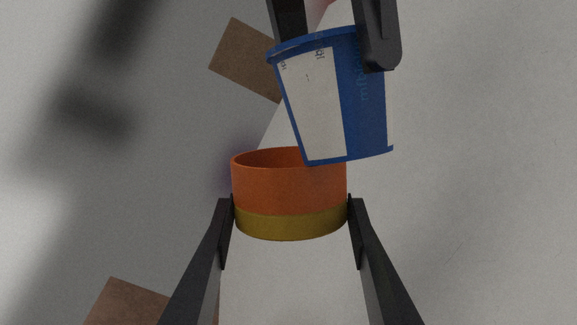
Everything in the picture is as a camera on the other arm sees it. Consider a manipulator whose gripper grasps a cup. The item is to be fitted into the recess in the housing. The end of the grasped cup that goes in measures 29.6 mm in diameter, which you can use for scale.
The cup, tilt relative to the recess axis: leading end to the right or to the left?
Right
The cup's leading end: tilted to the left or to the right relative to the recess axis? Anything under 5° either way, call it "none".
Right
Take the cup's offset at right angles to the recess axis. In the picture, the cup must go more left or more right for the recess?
More left
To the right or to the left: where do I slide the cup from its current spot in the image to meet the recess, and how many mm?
To the left, 21.4 mm
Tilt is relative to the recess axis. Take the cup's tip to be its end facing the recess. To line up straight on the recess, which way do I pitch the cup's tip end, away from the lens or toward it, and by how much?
Away from the lens, 7°
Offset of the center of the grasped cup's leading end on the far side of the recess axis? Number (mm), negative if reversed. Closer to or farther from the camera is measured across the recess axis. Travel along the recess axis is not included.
-20.2
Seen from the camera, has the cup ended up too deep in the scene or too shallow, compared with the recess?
Too shallow
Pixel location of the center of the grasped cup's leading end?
(348, 156)
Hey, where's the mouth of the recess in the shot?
(288, 156)
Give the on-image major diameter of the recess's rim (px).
108
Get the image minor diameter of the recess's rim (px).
21
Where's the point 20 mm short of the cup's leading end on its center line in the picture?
(337, 97)
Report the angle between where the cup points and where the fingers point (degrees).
0
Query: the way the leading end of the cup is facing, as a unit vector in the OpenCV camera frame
[0.18, 0.98, 0.08]
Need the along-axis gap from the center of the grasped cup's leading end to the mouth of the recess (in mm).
2.9
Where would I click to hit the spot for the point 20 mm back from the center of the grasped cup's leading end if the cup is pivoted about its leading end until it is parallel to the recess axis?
(346, 96)
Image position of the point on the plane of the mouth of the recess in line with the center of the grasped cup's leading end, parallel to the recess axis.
(348, 165)
